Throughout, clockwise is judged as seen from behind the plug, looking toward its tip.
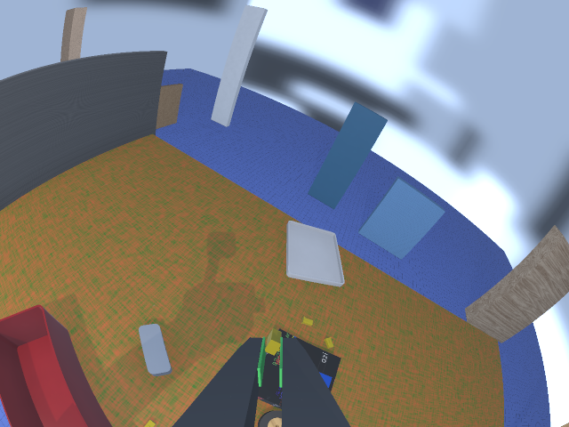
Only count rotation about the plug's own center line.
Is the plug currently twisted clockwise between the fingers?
Yes
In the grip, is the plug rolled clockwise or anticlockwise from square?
Clockwise
